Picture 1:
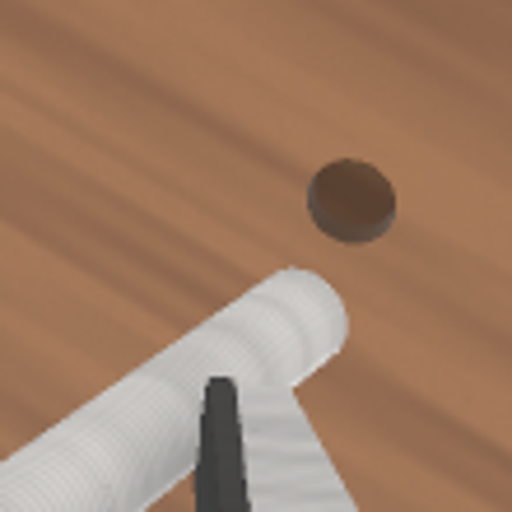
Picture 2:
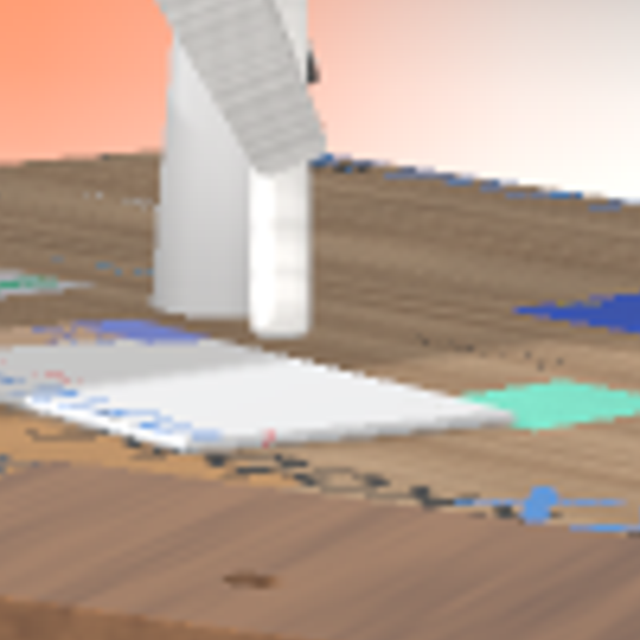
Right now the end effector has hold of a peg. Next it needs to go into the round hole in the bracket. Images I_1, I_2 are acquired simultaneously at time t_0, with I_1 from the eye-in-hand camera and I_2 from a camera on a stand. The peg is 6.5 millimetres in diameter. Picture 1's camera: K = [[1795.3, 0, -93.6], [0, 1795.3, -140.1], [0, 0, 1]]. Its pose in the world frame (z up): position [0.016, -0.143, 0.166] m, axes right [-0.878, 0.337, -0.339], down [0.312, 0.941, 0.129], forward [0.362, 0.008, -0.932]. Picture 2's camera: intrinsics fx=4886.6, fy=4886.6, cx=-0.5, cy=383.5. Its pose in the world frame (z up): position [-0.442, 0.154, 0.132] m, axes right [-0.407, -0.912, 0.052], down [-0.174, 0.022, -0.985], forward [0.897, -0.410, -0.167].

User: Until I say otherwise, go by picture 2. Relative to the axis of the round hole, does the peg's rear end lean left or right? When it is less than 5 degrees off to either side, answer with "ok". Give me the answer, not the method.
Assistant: ok

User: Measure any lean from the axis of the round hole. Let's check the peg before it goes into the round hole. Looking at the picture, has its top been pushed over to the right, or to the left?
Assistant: Left

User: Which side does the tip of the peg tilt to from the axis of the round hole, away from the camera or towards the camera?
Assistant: towards

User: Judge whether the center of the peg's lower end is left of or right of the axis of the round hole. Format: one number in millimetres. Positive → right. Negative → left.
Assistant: 1.3

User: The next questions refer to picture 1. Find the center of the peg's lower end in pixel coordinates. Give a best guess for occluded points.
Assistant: (307,311)

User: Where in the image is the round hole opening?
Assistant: (351,201)

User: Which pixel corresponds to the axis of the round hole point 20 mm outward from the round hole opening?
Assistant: (321,285)

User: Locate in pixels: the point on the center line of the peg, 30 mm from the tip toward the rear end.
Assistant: (71,488)

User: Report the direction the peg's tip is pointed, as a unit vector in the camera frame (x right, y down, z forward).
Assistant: [0.61, -0.13, 0.78]

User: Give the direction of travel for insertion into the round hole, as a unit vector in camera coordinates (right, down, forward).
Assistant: [0.34, -0.13, 0.93]

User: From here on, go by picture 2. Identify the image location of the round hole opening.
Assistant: (253,580)

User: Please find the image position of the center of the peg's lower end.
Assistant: (280,335)

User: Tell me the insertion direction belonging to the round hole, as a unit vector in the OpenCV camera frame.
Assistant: [-0.05, 0.98, 0.17]

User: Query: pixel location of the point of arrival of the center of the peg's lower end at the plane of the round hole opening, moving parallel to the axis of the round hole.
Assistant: (264,581)

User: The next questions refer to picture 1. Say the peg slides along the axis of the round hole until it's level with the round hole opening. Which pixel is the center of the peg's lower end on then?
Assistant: (352,186)
